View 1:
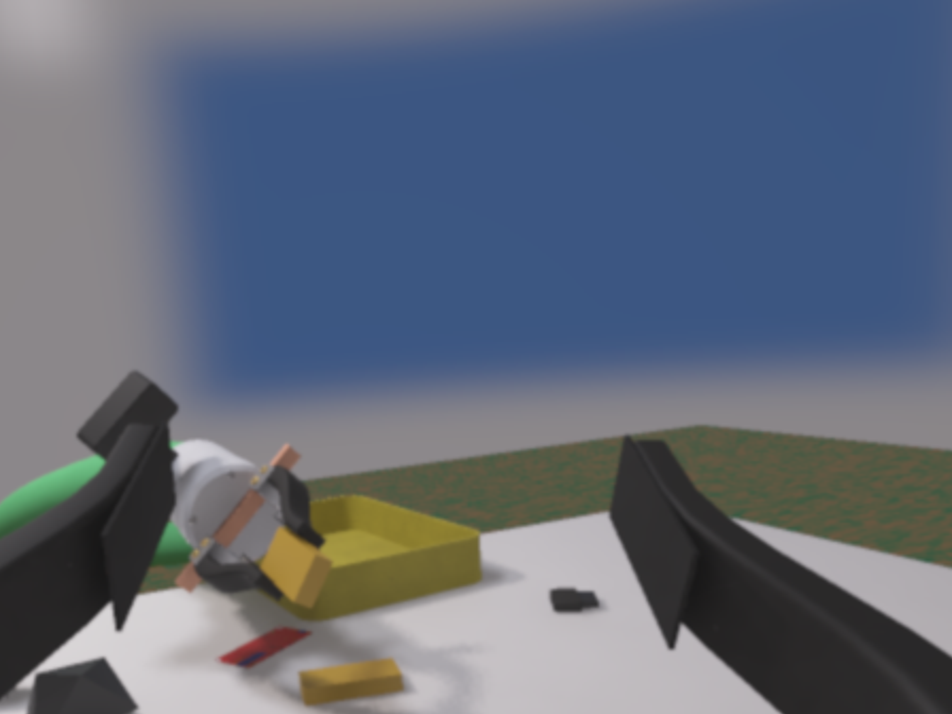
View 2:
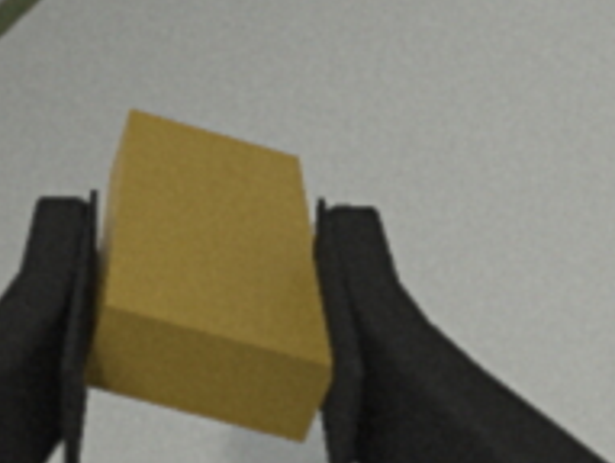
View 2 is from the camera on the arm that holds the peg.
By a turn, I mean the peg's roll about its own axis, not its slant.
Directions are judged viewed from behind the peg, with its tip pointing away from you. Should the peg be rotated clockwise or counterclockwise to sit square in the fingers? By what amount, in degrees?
Counterclockwise, 15°

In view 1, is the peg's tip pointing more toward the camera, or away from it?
Toward
